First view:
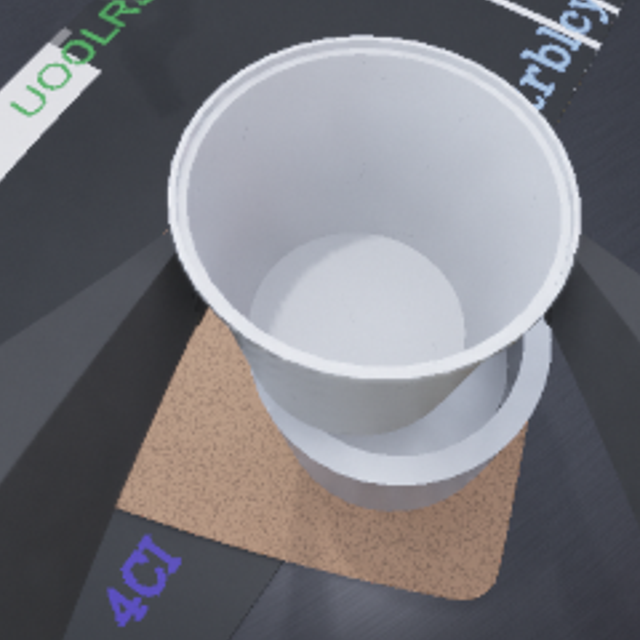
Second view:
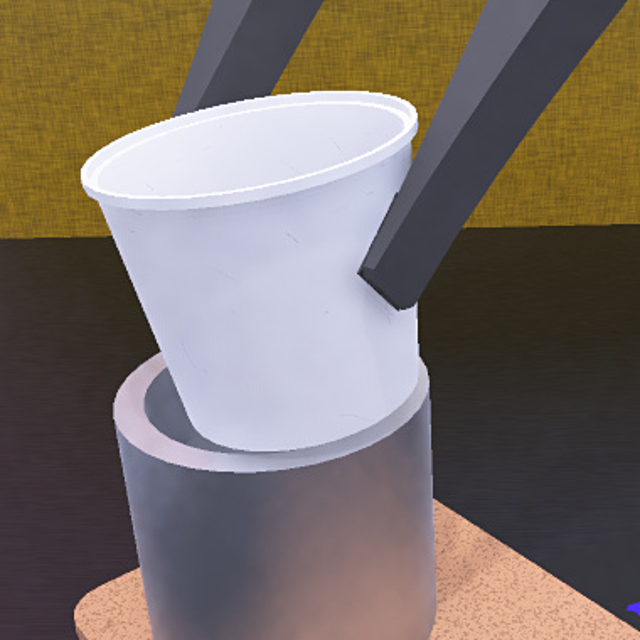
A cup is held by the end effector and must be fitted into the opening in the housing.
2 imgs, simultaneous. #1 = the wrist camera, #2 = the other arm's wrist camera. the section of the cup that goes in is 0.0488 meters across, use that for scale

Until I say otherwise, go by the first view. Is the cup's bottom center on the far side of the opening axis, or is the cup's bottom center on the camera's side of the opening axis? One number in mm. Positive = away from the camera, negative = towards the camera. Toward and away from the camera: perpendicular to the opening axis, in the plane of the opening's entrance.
0.0

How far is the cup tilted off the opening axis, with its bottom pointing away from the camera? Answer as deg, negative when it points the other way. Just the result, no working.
-4

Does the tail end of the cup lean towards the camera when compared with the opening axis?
No

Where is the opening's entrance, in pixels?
[400, 332]

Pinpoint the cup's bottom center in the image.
[357, 327]

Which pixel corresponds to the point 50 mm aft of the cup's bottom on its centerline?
[375, 196]

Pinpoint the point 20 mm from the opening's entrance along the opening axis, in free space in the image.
[404, 298]

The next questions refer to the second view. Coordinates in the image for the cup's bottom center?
[304, 386]

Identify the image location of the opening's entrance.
[273, 385]

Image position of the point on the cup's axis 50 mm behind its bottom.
[255, 160]

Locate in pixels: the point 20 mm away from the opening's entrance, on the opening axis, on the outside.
[265, 301]

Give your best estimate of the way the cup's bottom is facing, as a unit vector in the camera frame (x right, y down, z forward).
[0.14, 0.90, 0.42]

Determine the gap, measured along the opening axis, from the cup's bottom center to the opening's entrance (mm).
2.8 mm

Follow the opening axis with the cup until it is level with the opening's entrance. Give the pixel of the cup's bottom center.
[305, 397]

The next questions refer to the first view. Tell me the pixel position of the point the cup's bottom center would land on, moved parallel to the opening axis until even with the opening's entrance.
[357, 331]

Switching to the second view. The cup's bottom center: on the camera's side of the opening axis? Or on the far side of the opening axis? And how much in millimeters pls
Camera's side, 6.9 mm

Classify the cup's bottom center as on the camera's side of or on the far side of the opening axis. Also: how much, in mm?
Camera's side, 6.9 mm
